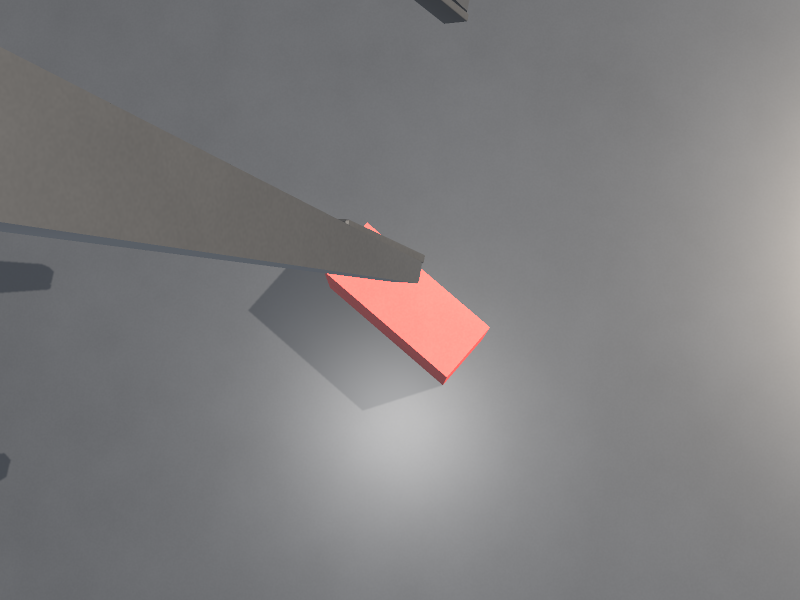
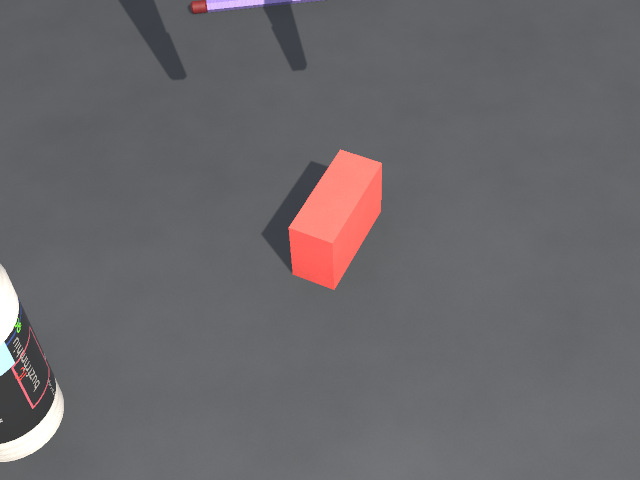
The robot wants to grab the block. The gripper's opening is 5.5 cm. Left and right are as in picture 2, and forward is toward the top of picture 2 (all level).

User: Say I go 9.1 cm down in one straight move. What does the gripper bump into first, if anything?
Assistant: Nothing
